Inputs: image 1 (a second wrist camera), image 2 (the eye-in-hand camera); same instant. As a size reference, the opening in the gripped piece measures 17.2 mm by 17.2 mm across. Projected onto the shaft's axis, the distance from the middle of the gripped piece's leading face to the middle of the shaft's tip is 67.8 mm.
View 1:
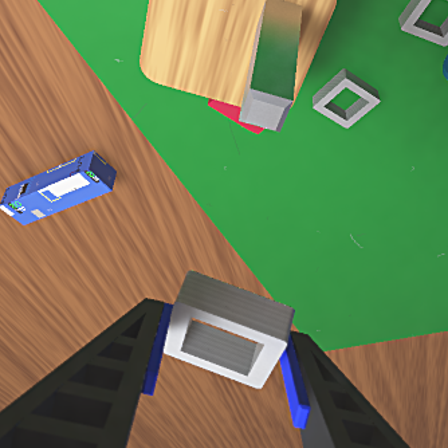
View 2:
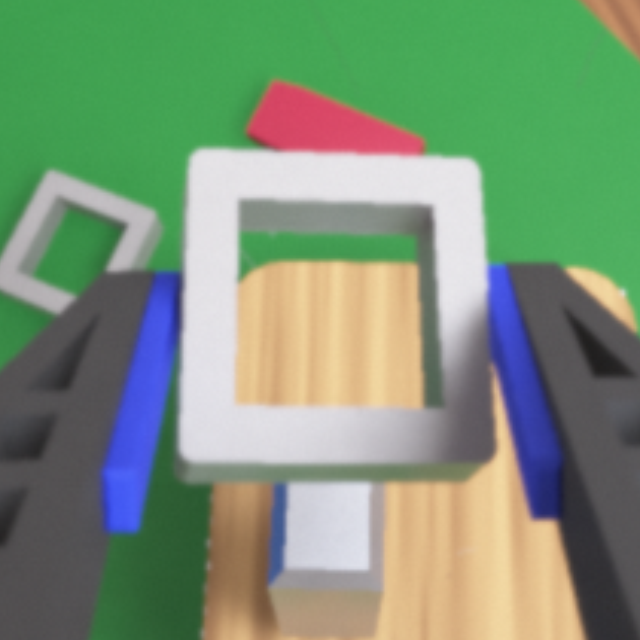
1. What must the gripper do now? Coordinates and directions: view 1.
Tilt the gripped piece's rear end 9° right, pivoting on its leading end. Twist it 3° clockwise, as seen from its rear end. Shift the gripped piece 6 mm closer to the camera. Then push it straight on.
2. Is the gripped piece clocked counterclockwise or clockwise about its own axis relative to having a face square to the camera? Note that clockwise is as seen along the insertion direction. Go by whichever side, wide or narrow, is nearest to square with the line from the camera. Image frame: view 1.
clockwise
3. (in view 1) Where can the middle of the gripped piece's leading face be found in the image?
[231, 315]
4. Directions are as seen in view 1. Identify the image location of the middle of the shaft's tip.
[264, 115]
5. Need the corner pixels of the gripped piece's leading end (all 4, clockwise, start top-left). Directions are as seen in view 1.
[188, 268], [296, 308], [268, 357], [174, 321]
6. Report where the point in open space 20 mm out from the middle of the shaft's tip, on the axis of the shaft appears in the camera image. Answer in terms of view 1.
[258, 159]
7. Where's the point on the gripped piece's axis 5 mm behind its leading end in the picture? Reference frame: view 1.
[225, 333]
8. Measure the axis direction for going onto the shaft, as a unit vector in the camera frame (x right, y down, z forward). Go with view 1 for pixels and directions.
[0.13, -0.70, 0.71]
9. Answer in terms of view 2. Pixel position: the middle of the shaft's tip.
[327, 523]
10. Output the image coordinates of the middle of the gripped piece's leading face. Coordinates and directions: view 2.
[324, 328]
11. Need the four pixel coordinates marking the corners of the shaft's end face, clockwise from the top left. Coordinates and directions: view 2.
[288, 479], [369, 480], [368, 570], [284, 568]
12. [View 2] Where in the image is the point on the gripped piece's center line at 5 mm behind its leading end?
[332, 312]
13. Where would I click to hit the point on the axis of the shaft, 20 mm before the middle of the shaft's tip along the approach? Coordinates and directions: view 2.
[326, 494]
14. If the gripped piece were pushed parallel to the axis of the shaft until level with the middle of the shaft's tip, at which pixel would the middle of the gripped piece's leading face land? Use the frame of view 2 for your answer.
[329, 474]
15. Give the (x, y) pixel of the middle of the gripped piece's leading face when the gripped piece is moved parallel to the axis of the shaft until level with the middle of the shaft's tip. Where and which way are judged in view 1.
[259, 127]
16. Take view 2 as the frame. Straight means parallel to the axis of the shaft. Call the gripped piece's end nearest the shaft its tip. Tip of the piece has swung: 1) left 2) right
1
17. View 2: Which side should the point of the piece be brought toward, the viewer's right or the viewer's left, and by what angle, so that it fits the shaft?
The viewer's right, 9°
